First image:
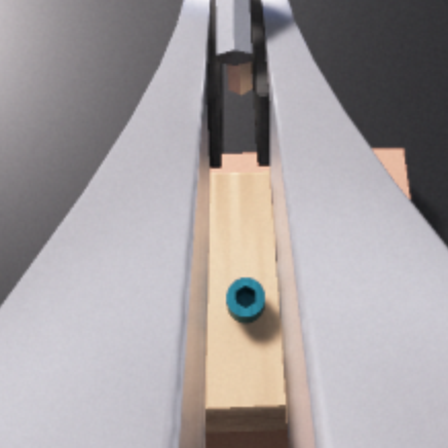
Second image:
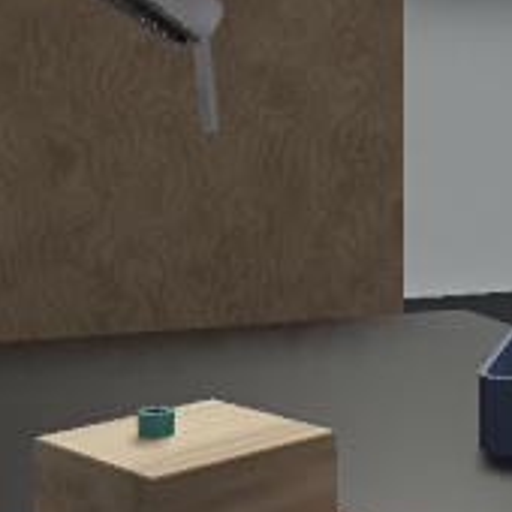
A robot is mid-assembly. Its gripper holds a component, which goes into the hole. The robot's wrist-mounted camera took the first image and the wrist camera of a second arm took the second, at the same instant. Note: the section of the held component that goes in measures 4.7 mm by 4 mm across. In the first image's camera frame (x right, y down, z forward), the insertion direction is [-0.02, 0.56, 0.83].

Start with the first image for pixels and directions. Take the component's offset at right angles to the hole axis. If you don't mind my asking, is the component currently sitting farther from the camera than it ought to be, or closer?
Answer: farther
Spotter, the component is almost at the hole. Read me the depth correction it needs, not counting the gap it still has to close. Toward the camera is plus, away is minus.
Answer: +18 mm
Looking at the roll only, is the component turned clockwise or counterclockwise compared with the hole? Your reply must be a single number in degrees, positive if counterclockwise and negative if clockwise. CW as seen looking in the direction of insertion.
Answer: 0
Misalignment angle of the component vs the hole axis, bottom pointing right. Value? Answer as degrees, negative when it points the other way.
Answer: 1
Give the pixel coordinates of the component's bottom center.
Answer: (240, 83)
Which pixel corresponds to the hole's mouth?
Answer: (245, 296)
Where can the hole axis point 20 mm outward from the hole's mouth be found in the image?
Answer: (245, 269)
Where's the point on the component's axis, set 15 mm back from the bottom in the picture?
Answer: (238, 46)
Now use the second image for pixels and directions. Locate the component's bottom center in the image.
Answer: (210, 131)
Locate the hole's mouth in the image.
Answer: (155, 411)
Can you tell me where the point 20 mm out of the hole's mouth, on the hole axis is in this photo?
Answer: (154, 328)
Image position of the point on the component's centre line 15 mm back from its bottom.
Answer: (203, 69)
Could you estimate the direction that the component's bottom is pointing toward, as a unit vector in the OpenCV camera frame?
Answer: [0.09, 0.99, 0.14]
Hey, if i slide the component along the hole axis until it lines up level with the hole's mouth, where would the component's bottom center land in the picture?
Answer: (214, 398)
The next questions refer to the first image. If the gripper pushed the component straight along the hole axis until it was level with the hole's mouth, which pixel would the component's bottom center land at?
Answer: (243, 218)
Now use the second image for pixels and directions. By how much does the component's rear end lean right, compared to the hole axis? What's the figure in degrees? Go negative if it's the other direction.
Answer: -5
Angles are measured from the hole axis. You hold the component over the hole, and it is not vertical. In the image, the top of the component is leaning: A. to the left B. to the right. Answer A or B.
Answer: A
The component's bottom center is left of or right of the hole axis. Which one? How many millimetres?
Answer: 14 mm right
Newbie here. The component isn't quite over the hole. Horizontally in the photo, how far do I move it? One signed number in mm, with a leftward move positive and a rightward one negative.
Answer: +14 mm
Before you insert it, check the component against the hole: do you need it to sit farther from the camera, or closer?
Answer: Closer
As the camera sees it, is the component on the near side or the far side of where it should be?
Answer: the far side
